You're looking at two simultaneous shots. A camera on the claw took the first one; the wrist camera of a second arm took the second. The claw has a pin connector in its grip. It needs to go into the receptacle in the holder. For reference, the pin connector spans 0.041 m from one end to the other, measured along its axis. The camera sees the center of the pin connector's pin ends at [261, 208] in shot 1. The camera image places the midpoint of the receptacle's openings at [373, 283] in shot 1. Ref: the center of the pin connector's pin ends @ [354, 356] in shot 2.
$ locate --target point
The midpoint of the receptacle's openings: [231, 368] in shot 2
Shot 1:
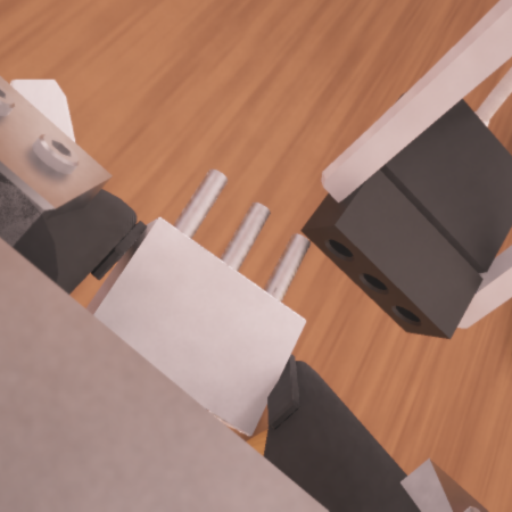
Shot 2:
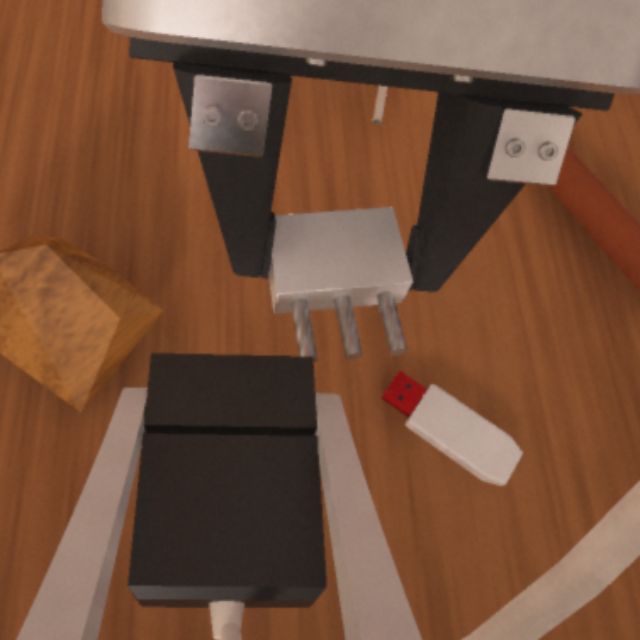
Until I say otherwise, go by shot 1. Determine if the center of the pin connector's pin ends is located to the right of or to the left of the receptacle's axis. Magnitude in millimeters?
left, 30.4 mm
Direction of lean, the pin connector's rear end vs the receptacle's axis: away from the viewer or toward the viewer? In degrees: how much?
toward, 2 deg
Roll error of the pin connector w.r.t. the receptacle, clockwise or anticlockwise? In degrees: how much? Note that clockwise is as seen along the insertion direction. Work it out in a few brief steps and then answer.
Across its leading end, its midline runs from [210, 170] to [308, 245]
Matched to the receptacle, that would run from [210, 170] to [308, 244]
So it's rolled about 1° clockwise
Final answer: clockwise, 1 deg
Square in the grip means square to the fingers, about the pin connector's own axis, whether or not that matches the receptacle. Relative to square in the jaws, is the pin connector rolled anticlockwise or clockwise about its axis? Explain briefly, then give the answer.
Across its leading end, its midline runs from [210, 170] to [308, 245]
Square in the fingers, that would run from [208, 171] to [310, 244]
So it's rolled about 5° clockwise
Final answer: clockwise
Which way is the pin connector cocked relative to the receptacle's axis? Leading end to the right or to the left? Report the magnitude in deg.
left, 8 deg
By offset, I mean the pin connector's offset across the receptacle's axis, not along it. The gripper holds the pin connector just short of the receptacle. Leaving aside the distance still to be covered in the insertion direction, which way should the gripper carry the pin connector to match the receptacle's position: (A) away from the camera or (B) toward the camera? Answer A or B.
A
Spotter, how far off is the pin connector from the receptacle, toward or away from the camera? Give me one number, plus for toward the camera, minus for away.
+10.1 mm
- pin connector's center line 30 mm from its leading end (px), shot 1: [191, 330]
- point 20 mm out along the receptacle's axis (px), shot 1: [327, 355]
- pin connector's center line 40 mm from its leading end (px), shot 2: [327, 226]
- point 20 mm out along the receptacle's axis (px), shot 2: [233, 299]
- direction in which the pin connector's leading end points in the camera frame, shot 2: [0.12, 0.85, -0.52]
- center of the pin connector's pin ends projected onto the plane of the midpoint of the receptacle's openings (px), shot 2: [355, 374]
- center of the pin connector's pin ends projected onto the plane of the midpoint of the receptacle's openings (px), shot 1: [274, 192]
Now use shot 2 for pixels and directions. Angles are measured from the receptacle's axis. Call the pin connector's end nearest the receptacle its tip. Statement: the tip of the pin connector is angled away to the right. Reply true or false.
true
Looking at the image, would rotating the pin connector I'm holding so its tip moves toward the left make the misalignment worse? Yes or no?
No
